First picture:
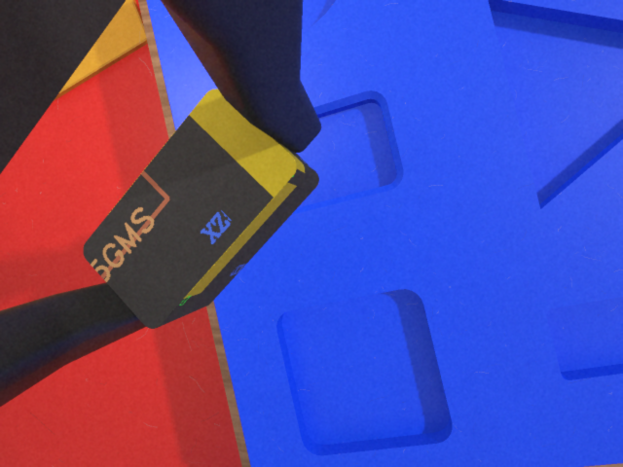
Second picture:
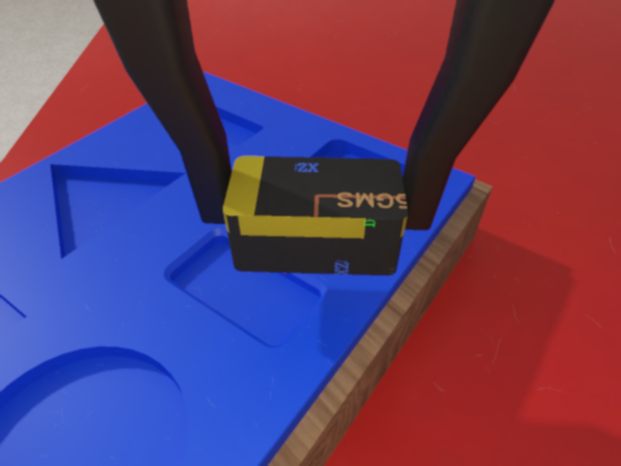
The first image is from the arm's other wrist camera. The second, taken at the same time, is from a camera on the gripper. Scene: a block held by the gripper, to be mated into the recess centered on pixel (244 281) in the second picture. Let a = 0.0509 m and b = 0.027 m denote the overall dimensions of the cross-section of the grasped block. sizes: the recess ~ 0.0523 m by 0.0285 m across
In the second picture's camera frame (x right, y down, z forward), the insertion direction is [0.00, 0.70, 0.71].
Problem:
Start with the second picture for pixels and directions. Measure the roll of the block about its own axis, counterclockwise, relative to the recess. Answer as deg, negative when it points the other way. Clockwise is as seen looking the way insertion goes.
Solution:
+33.3
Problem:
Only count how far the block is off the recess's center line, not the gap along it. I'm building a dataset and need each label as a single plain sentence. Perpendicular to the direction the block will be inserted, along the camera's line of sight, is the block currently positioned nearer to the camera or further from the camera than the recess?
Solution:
It is positioned nearer to the camera.
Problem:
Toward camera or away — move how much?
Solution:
4.4 mm away from the camera.
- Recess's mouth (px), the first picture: (310, 159)
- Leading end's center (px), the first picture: (228, 214)
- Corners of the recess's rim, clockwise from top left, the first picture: (228, 139), (378, 93), (399, 181), (246, 220)
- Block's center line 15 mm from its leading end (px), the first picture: (202, 212)
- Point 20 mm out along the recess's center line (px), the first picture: (294, 148)
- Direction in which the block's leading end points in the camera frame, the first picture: [0.21, -0.01, 0.98]
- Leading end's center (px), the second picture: (315, 241)
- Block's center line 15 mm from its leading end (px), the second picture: (315, 208)
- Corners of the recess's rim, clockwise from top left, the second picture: (164, 273), (218, 229), (325, 289), (276, 346)
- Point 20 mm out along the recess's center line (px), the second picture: (238, 243)
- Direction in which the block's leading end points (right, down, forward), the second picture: [0.00, 0.70, 0.72]
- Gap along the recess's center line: 23.0 mm
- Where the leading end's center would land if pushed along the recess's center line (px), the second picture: (315, 285)
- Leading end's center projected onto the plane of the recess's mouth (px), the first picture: (257, 214)
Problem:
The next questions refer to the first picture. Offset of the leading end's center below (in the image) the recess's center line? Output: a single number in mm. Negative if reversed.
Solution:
+22.6
